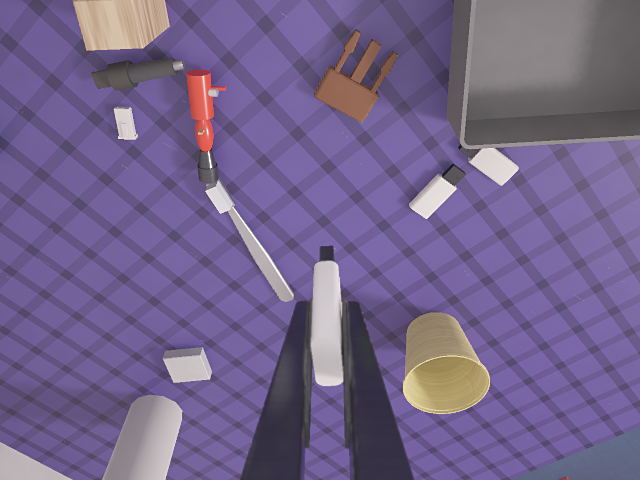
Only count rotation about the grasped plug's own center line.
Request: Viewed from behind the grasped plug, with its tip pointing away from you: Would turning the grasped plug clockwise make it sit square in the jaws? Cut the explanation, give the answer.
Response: yes
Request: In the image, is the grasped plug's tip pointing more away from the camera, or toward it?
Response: away
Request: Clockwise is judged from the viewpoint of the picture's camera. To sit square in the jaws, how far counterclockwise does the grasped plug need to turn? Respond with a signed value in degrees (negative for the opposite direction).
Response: -5
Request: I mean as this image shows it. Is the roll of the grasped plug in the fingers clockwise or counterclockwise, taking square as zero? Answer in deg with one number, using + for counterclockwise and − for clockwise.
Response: 5
